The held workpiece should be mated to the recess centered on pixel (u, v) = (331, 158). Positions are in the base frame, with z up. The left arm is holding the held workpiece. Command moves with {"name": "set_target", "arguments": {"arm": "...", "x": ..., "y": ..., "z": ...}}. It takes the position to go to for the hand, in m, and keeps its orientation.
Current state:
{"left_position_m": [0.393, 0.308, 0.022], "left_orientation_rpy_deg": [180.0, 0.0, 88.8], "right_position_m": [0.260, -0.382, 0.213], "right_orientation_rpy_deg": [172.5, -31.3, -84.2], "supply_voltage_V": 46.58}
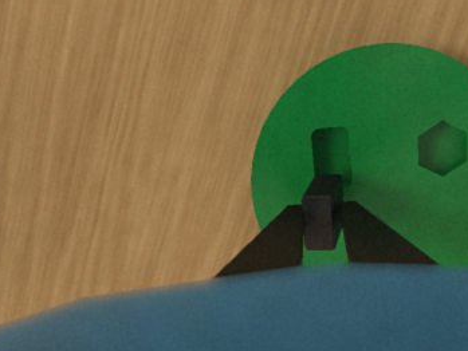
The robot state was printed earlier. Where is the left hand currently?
[0.393, 0.308, 0.022]
